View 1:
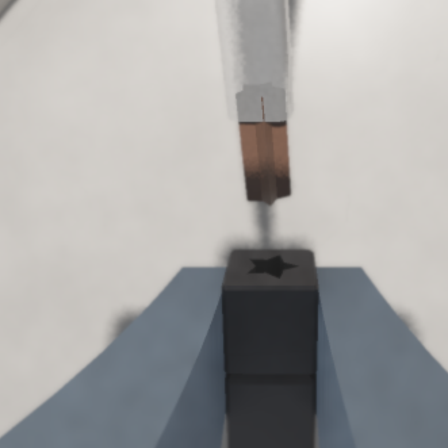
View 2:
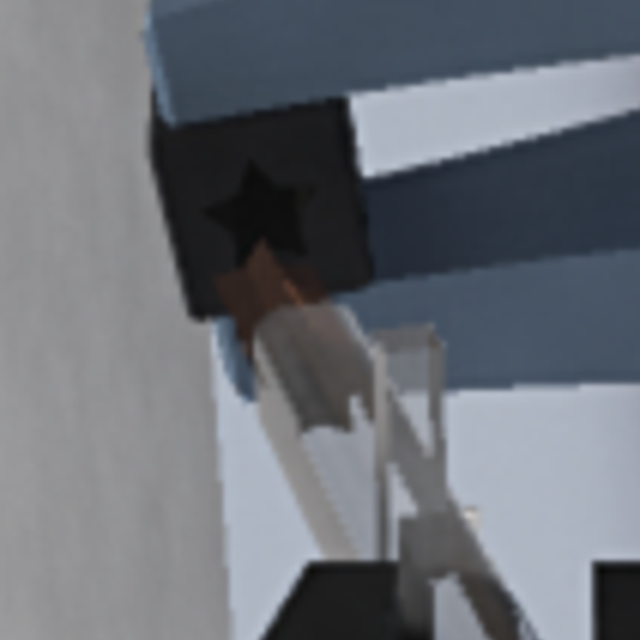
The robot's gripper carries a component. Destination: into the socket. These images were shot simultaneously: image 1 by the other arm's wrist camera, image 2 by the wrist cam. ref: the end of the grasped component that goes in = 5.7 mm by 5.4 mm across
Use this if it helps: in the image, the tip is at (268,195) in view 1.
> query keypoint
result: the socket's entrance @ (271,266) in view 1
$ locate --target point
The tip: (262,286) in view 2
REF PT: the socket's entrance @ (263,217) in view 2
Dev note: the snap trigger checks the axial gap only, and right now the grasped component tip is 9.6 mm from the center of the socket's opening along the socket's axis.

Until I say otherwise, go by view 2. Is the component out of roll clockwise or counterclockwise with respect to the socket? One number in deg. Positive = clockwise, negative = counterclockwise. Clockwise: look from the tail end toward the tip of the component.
10
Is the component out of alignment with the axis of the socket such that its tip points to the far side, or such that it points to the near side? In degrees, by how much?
Near side, 1 degree
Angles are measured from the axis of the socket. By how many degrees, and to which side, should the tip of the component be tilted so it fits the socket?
11° to the right
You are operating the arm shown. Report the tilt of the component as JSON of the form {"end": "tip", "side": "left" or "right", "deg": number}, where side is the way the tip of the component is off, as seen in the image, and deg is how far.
{"end": "tip", "side": "left", "deg": 11}
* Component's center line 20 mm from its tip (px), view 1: (255,37)
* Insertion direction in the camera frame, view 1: [0.00, 0.97, 0.26]
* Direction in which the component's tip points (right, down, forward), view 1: [0.06, 0.90, 0.43]
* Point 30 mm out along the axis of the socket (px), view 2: (271,443)
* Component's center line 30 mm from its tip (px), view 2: (398,547)
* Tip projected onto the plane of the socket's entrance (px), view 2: (260,222)
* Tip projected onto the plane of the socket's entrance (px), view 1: (269,265)
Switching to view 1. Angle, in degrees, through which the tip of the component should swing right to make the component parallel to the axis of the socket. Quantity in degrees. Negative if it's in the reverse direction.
-4
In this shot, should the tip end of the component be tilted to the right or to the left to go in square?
It should be tilted to the left.
